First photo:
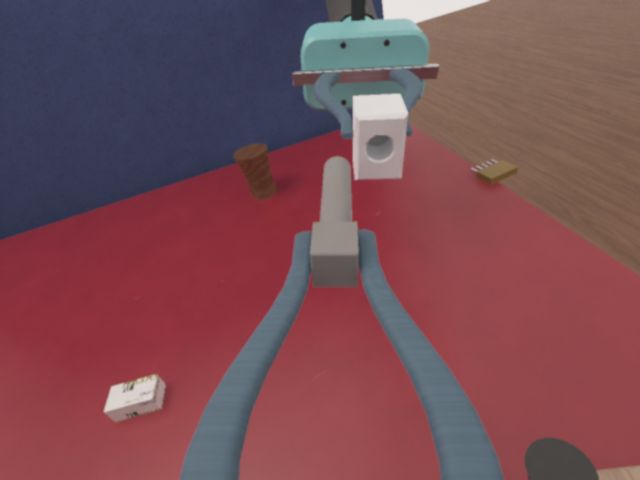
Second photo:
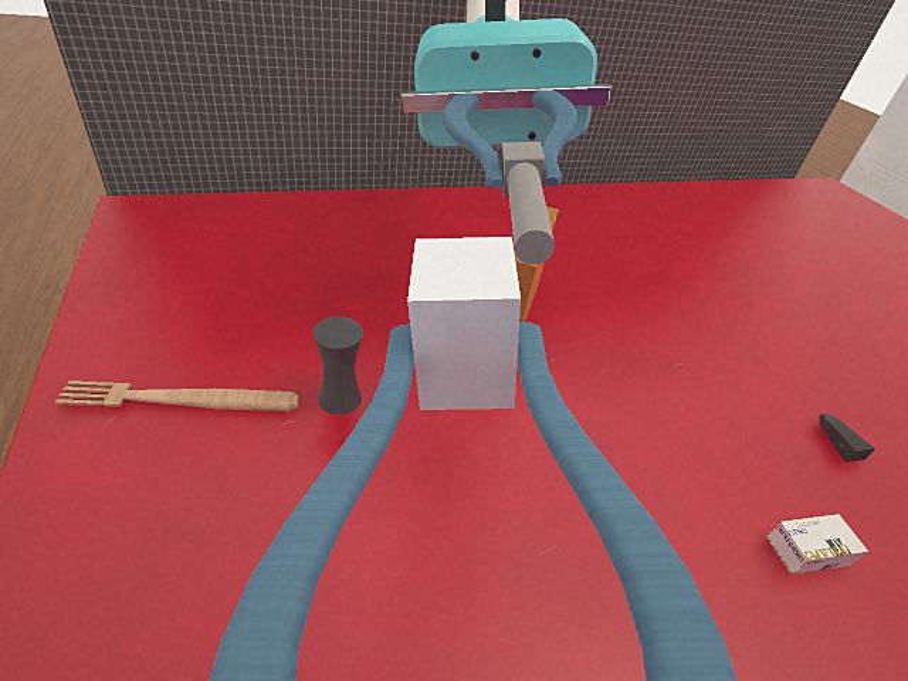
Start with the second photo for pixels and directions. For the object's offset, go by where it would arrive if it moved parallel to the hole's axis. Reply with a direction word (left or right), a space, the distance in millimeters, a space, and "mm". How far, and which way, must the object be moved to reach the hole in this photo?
left 23.2 mm
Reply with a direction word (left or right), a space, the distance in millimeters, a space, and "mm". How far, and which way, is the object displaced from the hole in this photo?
right 23.2 mm
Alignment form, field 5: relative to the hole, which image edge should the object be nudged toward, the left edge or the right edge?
Left edge
